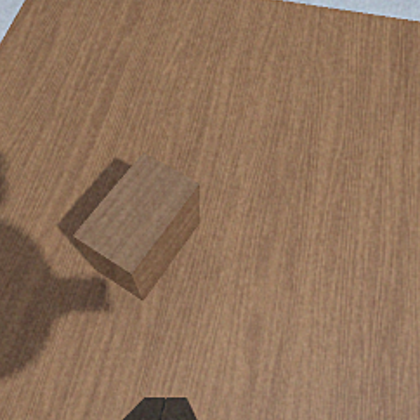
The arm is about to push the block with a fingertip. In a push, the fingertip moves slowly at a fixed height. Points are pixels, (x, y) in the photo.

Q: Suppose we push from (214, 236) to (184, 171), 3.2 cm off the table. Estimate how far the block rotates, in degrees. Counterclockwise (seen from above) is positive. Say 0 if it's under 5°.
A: 29
